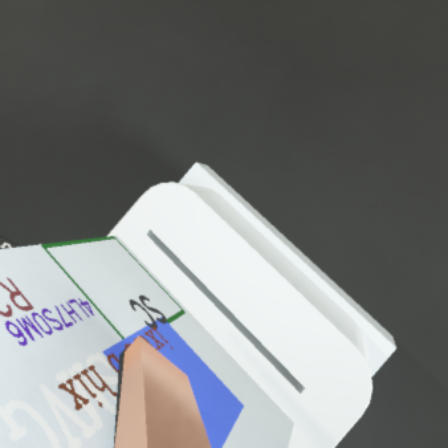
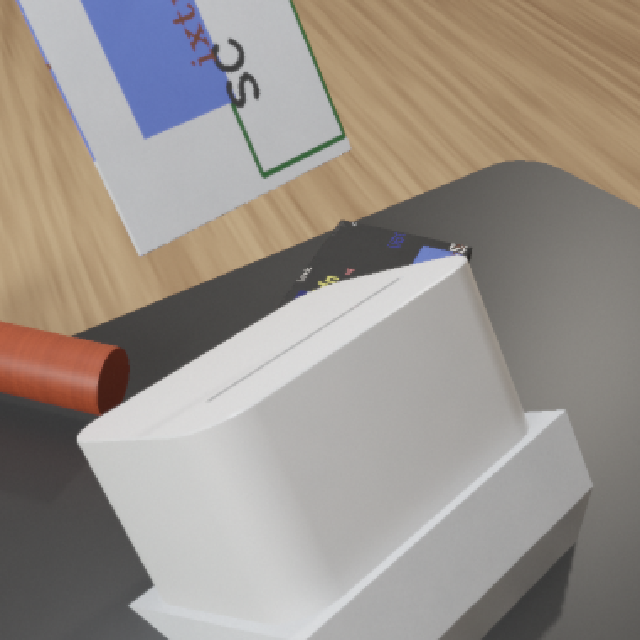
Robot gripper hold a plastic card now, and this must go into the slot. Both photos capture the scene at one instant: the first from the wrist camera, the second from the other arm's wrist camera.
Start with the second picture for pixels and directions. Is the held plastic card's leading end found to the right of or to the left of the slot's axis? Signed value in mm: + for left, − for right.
-0.1
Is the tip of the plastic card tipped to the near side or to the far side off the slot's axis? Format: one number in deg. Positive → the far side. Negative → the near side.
0
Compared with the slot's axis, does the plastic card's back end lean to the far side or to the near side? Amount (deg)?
0°
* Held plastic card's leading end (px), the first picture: (198, 323)
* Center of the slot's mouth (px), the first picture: (220, 306)
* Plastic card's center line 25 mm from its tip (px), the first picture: (168, 346)
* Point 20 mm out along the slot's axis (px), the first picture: (204, 319)
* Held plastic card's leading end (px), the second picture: (254, 199)
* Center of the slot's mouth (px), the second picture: (312, 334)
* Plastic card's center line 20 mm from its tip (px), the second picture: (207, 91)
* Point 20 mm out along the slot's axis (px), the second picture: (269, 236)
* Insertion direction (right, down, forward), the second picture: [0.39, 0.86, 0.31]
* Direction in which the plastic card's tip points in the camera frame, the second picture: [0.39, 0.86, 0.31]
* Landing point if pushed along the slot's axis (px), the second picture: (313, 334)
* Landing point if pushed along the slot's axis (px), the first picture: (221, 305)
